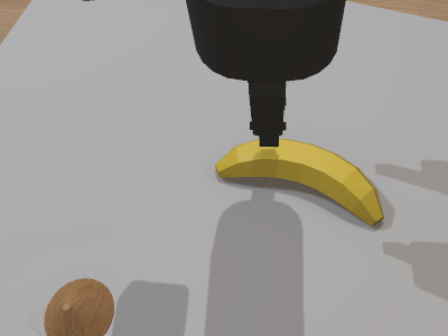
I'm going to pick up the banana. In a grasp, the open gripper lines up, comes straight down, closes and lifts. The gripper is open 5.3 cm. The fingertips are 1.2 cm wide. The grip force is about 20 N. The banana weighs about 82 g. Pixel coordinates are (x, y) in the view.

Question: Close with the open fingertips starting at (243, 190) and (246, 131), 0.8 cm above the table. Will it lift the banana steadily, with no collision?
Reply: Yes
